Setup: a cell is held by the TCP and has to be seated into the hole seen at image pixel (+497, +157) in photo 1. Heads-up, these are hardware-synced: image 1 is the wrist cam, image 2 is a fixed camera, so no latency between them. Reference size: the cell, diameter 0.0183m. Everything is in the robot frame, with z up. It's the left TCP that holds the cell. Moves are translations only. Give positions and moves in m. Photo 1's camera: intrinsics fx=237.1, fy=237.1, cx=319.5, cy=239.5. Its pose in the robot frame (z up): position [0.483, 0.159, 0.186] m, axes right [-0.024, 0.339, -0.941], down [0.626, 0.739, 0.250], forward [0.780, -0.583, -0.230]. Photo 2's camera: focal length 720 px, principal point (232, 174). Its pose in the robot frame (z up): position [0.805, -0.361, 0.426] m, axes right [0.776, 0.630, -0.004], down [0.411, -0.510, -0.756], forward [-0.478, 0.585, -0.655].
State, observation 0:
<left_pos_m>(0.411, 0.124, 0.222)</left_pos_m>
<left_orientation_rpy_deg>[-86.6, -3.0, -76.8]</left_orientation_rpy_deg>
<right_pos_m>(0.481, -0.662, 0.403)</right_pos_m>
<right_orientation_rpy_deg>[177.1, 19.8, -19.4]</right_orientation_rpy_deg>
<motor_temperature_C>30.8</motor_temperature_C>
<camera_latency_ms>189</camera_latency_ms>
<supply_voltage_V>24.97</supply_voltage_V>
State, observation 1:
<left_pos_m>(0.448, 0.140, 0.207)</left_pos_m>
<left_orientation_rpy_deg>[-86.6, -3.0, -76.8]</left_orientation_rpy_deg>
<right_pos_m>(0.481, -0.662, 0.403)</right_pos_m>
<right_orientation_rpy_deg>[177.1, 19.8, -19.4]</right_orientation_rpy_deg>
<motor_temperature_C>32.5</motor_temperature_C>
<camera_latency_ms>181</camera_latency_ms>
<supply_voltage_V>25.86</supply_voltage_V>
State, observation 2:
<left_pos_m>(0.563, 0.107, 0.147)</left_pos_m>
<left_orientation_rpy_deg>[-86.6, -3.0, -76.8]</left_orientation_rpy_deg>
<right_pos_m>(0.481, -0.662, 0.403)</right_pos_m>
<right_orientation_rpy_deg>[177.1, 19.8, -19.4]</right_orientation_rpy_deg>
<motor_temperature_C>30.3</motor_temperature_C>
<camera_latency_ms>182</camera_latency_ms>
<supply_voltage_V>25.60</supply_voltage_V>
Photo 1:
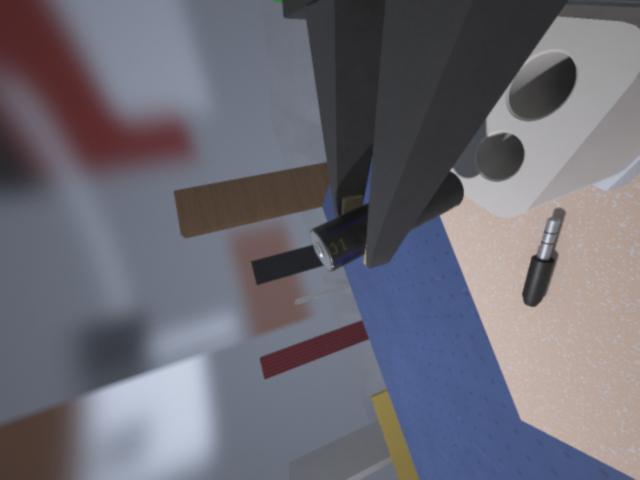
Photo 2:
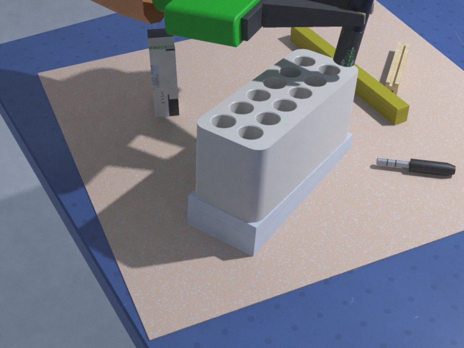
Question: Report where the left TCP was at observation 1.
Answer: (0.448, 0.140, 0.207)

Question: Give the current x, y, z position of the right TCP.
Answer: (0.481, -0.662, 0.403)

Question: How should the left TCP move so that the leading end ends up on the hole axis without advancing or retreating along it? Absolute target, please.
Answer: (0.548, 0.111, 0.147)

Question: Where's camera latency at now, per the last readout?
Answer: 182 ms
